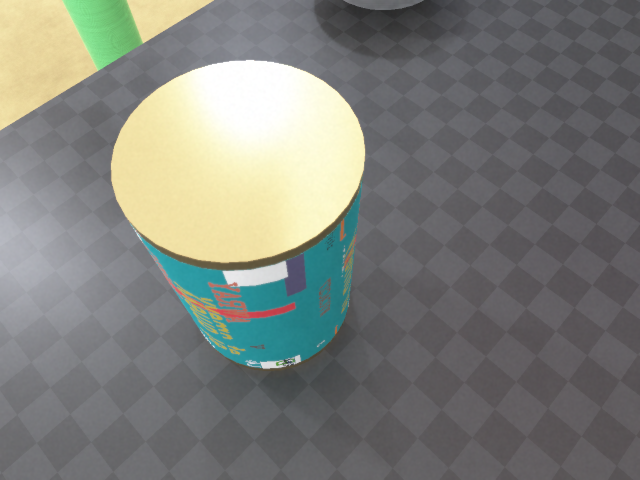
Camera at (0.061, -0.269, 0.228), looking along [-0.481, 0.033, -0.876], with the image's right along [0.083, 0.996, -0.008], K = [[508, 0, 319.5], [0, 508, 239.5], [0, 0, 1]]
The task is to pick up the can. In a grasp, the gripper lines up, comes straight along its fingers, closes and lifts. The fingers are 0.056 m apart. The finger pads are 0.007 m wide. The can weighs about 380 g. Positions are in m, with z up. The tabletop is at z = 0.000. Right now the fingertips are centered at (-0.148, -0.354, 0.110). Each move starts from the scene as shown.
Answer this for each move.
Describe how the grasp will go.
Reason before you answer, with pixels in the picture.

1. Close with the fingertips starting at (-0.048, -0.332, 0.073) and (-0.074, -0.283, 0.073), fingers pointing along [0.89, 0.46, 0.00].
Open fingertips: (125, 195) and (259, 132)
Their height above the table: 0.073 m
Way in: clear.
The fingers overlap it by 0.004 m from their tips.
They meet a corner or a slope.
That's too steep for friction to hold.
Answer: It slips out as the fingers close.

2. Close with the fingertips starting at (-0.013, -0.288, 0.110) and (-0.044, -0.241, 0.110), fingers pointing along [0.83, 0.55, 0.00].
Open fingertips: (230, 214) and (384, 116)
Their height above the table: 0.110 m
Way in: a finger hits the can at (138, 106).
Answer: A finger hits the can on the way in.
